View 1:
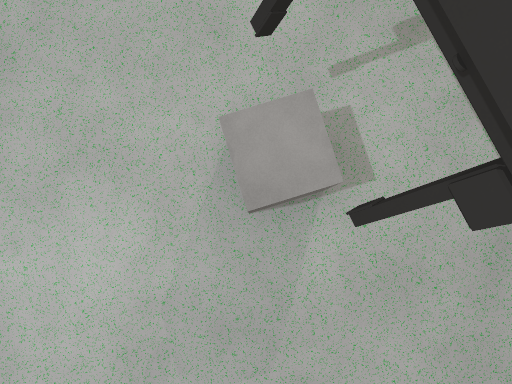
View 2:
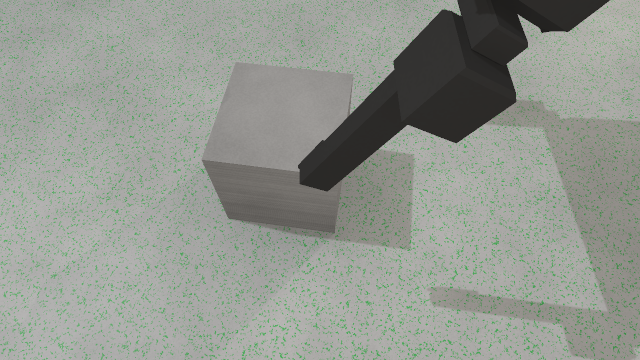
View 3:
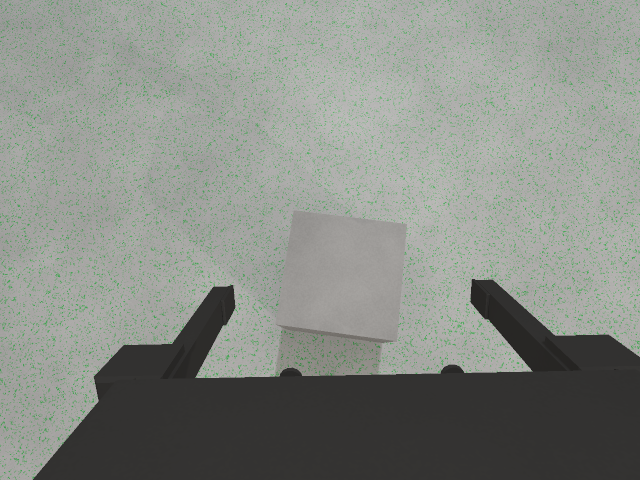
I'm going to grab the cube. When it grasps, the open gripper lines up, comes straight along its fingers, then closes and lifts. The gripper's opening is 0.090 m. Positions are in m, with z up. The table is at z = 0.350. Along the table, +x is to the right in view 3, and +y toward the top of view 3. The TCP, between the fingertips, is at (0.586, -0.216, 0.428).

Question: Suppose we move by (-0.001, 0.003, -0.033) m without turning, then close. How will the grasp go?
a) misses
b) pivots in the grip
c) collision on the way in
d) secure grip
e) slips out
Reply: d
